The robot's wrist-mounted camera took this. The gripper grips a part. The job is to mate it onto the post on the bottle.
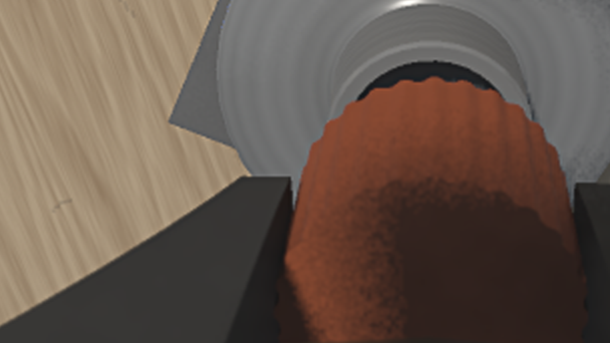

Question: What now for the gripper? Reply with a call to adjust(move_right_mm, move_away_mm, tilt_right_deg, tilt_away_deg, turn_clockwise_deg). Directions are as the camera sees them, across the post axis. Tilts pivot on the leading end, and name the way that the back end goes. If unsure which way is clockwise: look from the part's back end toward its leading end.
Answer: adjust(0.0, 0.0, 2, 0, 0)
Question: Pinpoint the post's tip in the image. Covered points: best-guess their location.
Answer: (430, 138)
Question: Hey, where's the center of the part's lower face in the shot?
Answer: (433, 199)
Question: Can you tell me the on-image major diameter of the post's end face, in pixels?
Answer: 199
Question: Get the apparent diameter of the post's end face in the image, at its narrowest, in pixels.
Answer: 176
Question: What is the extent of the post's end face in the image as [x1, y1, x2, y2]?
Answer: [330, 46, 529, 224]
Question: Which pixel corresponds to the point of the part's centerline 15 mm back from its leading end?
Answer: (431, 269)
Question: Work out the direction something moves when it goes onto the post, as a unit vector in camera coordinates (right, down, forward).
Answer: [-0.01, -0.39, 0.92]
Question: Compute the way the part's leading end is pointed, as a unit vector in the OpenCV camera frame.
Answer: [0.02, -0.39, 0.92]
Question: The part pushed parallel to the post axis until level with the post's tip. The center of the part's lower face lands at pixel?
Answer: (430, 138)
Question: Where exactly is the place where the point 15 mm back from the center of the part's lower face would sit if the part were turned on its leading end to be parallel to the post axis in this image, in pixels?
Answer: (436, 269)
